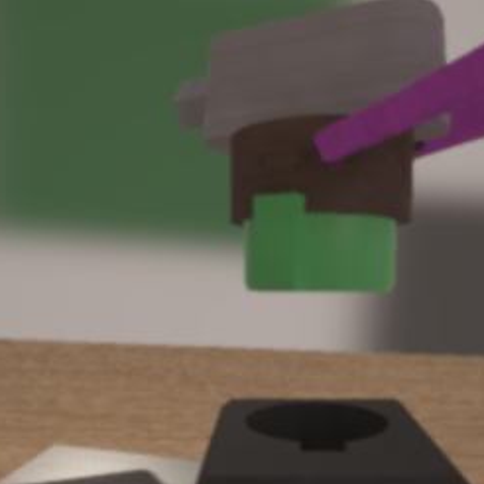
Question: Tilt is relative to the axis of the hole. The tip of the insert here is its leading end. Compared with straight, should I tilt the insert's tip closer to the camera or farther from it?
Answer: Farther from the camera.
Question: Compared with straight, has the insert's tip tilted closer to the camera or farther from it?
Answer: Closer to the camera.
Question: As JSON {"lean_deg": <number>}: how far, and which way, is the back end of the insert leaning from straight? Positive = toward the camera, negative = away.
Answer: {"lean_deg": -3}
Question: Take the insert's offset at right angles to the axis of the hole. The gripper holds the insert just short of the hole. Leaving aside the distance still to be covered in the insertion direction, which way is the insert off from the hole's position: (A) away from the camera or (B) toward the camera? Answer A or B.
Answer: B
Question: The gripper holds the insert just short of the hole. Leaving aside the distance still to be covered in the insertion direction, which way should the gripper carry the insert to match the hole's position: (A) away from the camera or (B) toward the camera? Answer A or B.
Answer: A
